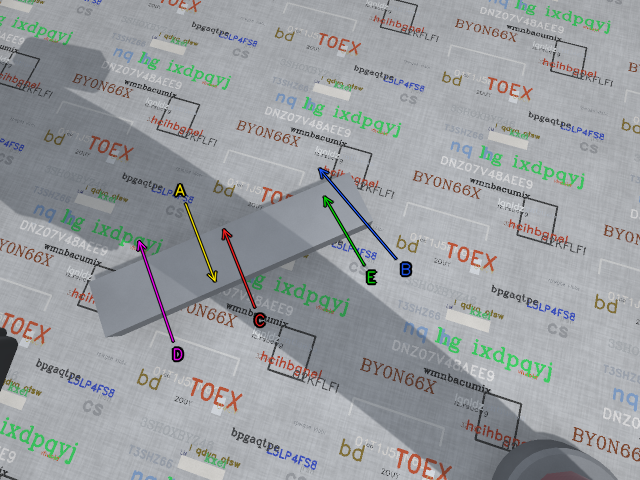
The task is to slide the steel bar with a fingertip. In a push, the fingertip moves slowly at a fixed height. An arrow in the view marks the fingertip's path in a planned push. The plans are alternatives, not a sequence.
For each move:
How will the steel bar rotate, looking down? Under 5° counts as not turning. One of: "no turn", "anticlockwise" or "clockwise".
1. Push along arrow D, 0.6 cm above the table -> clockwise
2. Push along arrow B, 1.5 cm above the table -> anticlockwise
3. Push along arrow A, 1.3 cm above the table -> anticlockwise
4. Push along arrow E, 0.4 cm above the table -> anticlockwise
